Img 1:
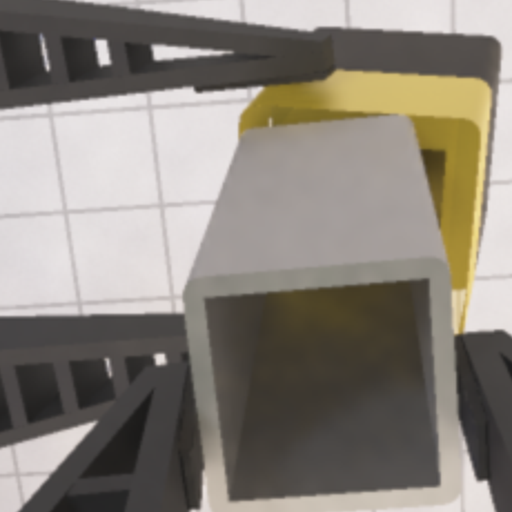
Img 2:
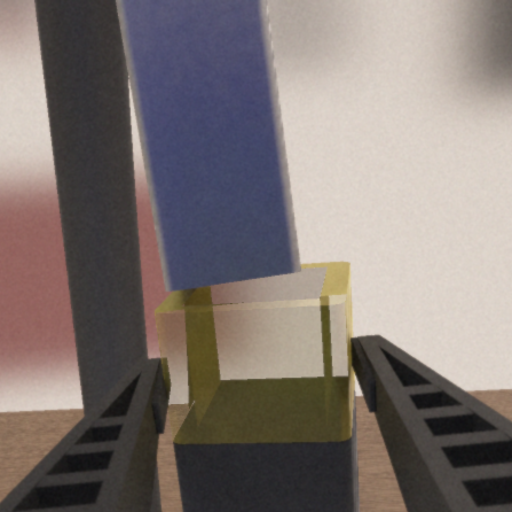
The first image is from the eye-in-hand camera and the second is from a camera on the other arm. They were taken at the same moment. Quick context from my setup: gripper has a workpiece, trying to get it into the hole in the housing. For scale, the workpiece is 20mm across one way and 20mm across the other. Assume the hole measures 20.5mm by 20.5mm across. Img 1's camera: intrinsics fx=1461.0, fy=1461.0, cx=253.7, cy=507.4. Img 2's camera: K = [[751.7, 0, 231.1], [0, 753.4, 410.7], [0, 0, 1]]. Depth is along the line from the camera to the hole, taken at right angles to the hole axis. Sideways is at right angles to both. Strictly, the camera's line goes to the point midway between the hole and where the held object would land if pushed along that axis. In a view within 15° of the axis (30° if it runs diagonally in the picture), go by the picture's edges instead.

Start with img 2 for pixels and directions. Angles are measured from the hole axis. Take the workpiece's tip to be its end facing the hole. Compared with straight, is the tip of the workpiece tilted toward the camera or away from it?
The tip is tilted 8.5° toward the camera.

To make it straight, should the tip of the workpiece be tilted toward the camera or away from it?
The tip should be tilted 8.5° away from the camera.

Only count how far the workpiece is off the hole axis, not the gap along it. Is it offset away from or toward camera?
Toward

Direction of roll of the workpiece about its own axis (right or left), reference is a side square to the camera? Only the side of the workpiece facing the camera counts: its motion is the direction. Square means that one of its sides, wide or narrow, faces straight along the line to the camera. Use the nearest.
left

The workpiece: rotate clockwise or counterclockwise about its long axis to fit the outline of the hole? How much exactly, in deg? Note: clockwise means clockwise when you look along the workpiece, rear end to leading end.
7.5 degrees clockwise
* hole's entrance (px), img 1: [353, 230]
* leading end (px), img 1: [331, 208]
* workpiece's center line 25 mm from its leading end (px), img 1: [329, 263]
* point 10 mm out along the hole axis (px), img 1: [341, 257]
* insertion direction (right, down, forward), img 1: [0.19, -0.47, 0.86]
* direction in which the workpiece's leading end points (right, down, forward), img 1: [0.06, -0.41, 0.91]
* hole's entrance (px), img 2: [259, 285]
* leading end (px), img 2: [236, 276]
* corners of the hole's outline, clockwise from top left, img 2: [209, 274], [327, 266], [319, 298], [182, 305]
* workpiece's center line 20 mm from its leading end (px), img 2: [216, 142]
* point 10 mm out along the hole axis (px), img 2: [253, 221]
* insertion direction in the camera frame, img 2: [0.10, 0.92, 0.38]
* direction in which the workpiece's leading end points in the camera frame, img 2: [0.15, 0.96, 0.24]
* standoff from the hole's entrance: 0.21 cm
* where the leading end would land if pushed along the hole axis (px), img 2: [237, 290]
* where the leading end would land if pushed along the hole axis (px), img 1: [334, 203]
